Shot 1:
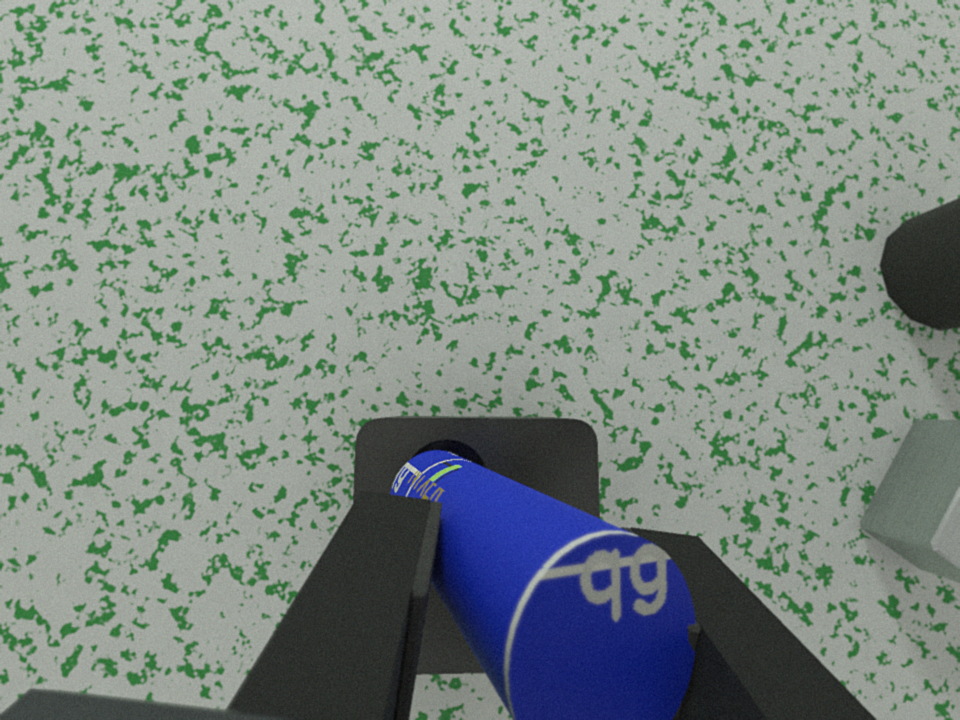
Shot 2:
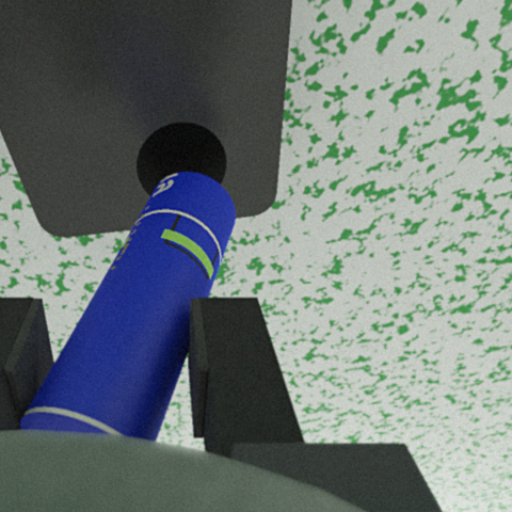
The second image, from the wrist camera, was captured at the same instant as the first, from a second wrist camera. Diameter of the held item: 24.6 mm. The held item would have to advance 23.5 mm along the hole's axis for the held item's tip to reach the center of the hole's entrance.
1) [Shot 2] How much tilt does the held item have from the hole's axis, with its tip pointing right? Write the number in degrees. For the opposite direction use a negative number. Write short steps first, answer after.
Tip at [192, 213]
50 mm back along its center line: [130, 346]
If it were straight, that would be at [202, 354]
The difference has a component of 72.1 px left
At about 4.64 px/mm, that's 72.1 / 4.64 = 15.5 mm
Its rear end leans asin(15.5 / 50) = 18° that way, so its tip points right
Answer: +18
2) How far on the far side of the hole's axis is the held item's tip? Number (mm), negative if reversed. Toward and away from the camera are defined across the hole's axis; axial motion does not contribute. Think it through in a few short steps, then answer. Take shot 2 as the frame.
Tip at [192, 213], hole at [181, 167]
Gap along the axis ≈ 23.5 mm
Pushed straight in, it lands at [189, 167]
Its miss has a component of 0.8 px to the far side
Scale that way ≈ 2.98 px/mm
Offset = 0.8 / 2.98 = 0.3 mm
Answer: +0.3
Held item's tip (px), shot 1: [434, 495]
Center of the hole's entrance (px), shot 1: [446, 482]
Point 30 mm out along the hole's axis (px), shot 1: [442, 502]
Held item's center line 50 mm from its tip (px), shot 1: [511, 563]
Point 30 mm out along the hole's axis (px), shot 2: [184, 227]
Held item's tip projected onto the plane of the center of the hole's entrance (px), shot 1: [439, 481]
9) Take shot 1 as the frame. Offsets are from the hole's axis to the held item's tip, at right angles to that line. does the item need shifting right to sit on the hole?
yes
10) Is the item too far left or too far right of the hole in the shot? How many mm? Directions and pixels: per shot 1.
Left, 2.4 mm
